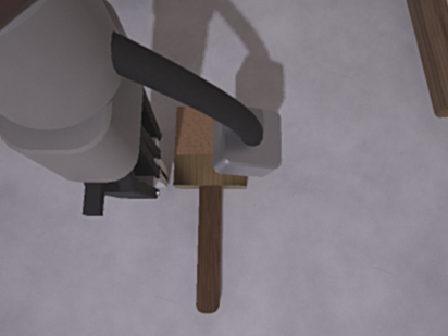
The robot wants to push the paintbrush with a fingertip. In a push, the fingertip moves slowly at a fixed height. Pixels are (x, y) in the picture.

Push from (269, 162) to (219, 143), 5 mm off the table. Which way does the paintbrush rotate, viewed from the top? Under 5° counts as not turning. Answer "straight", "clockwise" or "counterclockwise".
counterclockwise
